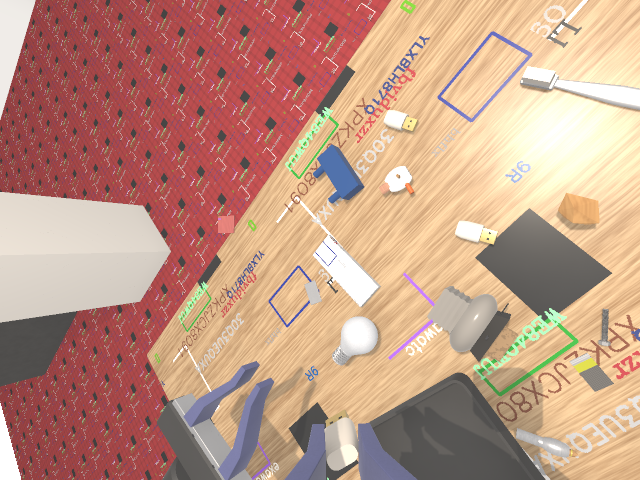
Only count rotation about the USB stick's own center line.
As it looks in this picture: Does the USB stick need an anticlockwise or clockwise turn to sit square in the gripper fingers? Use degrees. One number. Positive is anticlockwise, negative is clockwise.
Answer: -29
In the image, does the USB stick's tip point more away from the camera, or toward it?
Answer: Away
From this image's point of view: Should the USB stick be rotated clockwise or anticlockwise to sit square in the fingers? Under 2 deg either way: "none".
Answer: Clockwise
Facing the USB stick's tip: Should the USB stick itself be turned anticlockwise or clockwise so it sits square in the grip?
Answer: Anticlockwise
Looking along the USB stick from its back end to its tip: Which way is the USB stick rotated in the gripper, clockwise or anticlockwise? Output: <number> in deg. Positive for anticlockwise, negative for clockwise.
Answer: +29
